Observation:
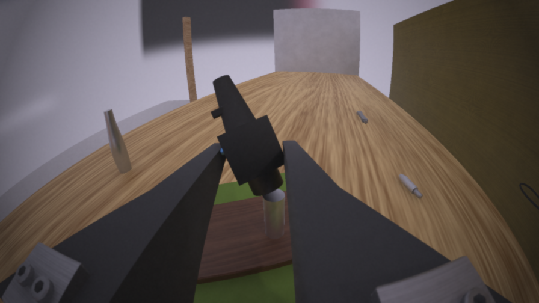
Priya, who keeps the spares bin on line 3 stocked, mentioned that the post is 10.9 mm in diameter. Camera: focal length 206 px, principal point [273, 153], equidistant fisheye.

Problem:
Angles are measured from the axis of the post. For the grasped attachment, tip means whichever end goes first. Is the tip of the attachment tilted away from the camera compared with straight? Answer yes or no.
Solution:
no

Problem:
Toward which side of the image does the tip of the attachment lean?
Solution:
Right

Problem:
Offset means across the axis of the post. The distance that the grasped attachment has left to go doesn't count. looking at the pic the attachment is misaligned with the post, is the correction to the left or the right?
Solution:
to the right
